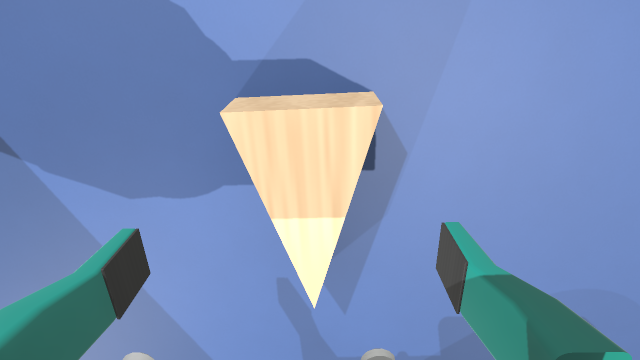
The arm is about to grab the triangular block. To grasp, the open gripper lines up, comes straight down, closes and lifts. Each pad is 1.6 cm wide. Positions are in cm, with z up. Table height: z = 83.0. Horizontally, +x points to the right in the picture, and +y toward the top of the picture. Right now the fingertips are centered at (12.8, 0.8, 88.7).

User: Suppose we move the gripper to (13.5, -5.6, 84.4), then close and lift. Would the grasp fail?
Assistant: Yes.

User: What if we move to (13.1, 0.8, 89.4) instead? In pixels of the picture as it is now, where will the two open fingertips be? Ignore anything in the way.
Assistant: (146, 266) and (458, 260)

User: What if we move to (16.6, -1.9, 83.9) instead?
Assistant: (293, 239) and (486, 236)

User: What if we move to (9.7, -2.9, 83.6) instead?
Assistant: (143, 253) and (327, 249)

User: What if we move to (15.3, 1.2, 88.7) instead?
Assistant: (230, 239) and (529, 233)

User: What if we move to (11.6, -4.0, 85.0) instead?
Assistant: (177, 293) and (370, 289)

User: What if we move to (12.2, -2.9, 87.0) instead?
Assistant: (171, 306) and (397, 302)
